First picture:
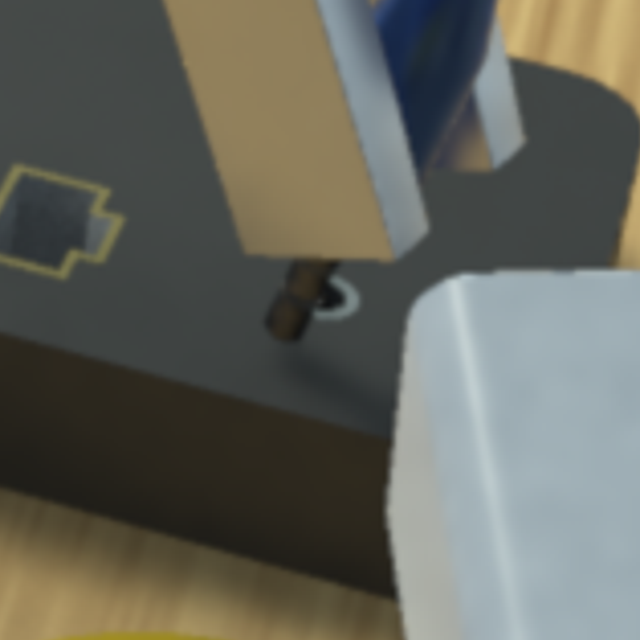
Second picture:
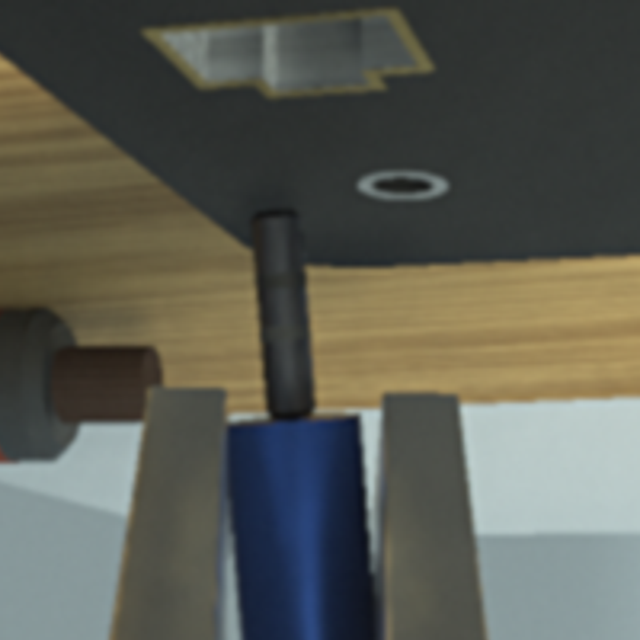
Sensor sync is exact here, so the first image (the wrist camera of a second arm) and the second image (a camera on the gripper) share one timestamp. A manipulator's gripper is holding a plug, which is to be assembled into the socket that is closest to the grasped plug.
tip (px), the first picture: [281, 332]
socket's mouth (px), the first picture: [322, 296]
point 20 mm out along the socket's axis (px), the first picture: [356, 97]
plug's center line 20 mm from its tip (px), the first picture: [373, 146]
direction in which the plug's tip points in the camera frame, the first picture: [-0.30, 0.78, 0.56]
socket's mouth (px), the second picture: [402, 185]
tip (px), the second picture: [275, 210]
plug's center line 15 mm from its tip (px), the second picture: [293, 432]
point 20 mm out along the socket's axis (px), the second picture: [399, 480]
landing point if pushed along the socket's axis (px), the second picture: [276, 185]
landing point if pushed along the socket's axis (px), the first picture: [278, 349]
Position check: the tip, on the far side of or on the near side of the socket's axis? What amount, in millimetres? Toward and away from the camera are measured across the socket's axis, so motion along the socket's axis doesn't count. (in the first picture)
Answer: 8.1 mm to the near side
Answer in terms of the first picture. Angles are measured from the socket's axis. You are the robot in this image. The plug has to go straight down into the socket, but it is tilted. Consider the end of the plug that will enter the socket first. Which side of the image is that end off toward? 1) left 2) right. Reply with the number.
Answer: 1
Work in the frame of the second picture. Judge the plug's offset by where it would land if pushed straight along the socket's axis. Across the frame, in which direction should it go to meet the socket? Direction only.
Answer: right
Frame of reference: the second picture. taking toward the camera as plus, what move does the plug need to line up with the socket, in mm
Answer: +0.8 mm
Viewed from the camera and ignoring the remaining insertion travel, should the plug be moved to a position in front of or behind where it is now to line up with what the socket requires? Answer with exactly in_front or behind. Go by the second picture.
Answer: in_front
